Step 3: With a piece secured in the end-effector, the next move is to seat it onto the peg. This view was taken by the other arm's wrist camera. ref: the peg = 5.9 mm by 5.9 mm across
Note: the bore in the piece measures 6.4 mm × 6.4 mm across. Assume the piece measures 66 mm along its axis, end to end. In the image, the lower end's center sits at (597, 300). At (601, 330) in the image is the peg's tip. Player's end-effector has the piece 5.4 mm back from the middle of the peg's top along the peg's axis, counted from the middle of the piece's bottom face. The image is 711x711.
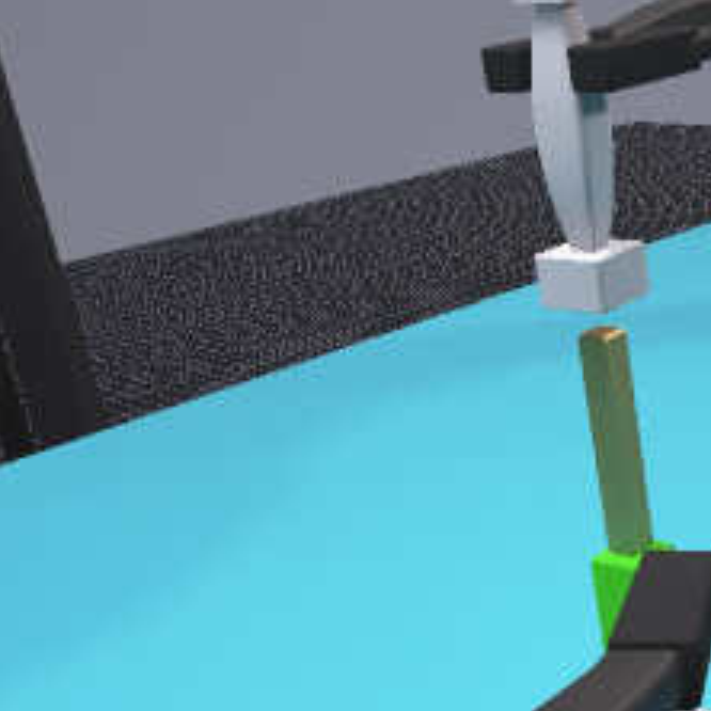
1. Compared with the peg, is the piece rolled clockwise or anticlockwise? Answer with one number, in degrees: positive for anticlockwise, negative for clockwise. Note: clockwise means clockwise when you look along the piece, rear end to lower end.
0
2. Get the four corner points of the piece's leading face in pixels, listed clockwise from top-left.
(540, 308), (590, 286), (653, 292), (604, 315)
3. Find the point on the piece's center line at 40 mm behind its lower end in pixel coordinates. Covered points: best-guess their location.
(563, 56)
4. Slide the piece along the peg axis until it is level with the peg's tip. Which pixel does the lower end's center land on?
(601, 330)
